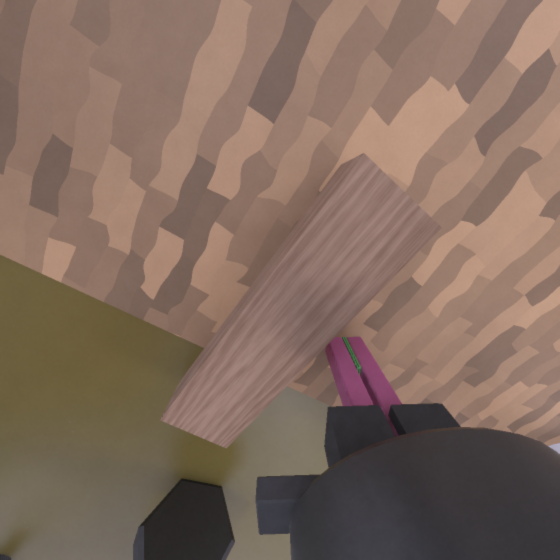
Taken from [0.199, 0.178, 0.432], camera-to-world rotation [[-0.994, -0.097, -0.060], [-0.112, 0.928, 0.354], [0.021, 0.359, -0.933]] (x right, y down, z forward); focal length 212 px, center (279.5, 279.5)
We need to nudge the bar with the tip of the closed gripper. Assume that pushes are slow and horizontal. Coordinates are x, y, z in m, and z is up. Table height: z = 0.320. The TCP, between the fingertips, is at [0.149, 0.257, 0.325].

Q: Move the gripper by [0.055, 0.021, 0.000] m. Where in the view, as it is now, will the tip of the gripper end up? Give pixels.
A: [251, 364]

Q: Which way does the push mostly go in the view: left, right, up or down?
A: left

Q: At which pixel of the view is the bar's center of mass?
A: [276, 324]

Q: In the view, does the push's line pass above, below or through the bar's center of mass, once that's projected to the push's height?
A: Below it

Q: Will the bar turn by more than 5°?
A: Yes.

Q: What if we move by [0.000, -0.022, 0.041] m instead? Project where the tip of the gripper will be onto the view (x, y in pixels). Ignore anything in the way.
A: [386, 365]

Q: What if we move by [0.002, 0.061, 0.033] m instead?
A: [333, 469]
